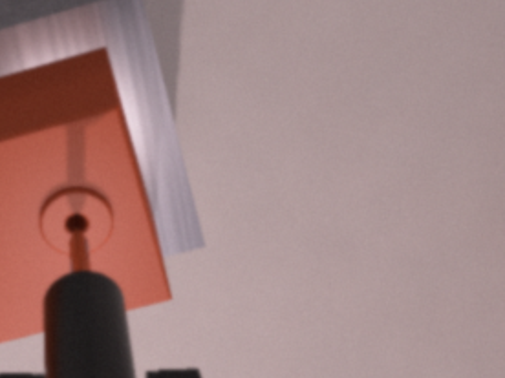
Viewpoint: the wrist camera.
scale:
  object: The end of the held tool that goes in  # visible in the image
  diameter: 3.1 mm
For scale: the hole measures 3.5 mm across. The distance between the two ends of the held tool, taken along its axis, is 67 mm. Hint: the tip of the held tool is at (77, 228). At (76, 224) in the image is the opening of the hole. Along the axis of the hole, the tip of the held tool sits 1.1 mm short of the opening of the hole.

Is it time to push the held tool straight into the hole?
Yes. It's lined up and straight, so slide it straight in.
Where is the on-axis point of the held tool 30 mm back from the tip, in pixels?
(86, 332)
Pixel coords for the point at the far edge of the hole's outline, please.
(77, 233)
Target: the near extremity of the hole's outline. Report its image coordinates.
(75, 215)
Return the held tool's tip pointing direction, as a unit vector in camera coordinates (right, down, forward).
[-0.02, -0.50, 0.87]
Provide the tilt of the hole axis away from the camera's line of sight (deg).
29 degrees
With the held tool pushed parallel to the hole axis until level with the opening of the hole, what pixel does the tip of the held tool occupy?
(76, 225)
